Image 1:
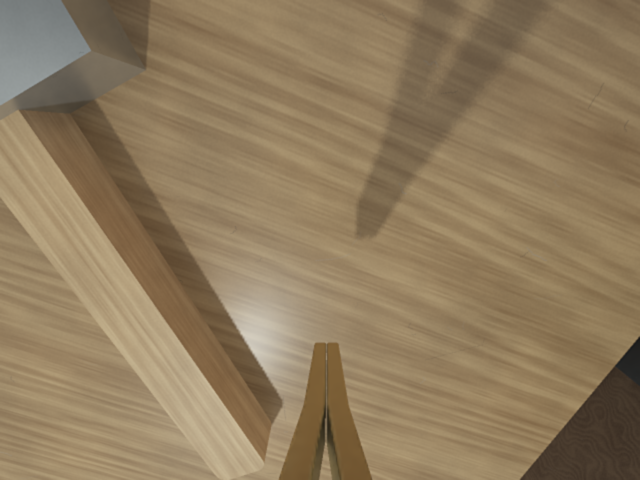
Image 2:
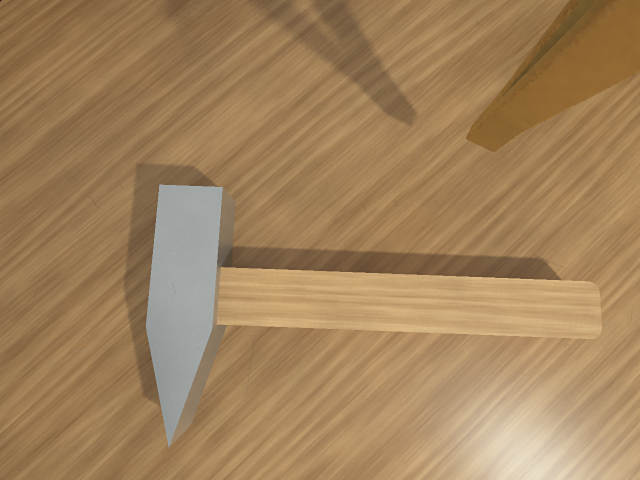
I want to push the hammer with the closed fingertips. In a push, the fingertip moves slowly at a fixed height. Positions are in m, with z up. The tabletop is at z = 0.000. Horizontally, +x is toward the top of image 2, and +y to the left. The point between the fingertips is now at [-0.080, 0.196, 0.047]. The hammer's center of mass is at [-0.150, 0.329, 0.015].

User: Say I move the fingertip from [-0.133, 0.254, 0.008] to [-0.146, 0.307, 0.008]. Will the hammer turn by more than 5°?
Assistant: Yes
